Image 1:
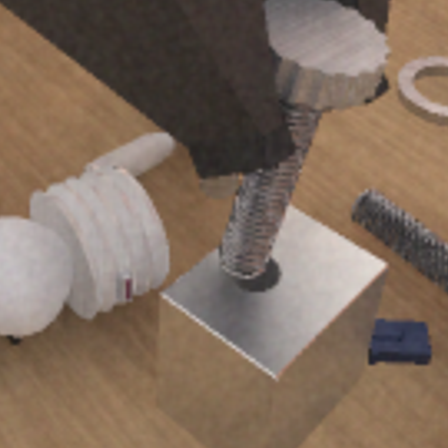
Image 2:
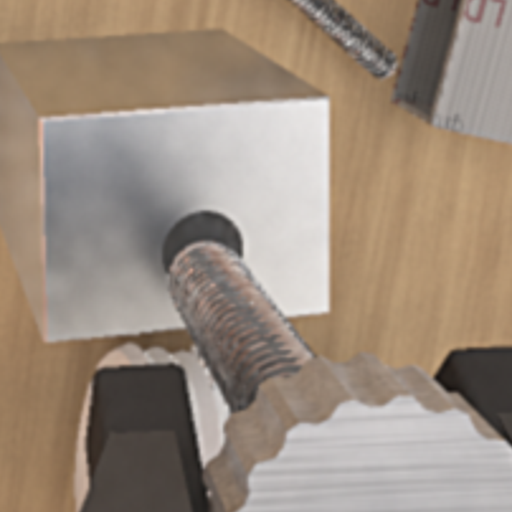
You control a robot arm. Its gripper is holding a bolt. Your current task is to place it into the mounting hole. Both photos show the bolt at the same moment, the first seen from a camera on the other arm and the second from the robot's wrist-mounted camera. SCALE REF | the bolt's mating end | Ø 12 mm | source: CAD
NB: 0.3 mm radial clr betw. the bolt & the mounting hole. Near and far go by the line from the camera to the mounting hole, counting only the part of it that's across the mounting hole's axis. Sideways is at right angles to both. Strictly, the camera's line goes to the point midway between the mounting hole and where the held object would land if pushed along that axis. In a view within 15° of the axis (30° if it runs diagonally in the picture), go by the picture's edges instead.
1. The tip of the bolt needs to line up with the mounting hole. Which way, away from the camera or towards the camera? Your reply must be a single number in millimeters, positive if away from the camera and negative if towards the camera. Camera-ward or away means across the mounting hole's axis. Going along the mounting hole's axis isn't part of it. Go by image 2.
-3.2
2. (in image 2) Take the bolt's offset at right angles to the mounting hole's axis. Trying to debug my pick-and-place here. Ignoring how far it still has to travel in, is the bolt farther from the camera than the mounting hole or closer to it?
Farther
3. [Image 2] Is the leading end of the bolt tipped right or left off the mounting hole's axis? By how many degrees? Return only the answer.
right, 2 degrees
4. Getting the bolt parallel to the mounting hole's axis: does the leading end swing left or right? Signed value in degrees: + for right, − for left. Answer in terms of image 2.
-2
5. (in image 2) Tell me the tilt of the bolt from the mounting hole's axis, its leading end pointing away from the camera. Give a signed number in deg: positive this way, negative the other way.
9
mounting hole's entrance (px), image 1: (254, 271)
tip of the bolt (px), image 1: (241, 260)
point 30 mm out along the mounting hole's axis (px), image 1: (265, 176)
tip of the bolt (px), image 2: (206, 280)
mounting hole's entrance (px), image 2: (203, 251)
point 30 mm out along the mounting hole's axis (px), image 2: (292, 364)
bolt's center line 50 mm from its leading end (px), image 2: (326, 466)
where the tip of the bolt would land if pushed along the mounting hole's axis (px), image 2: (204, 276)
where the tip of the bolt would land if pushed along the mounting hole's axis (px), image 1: (241, 263)
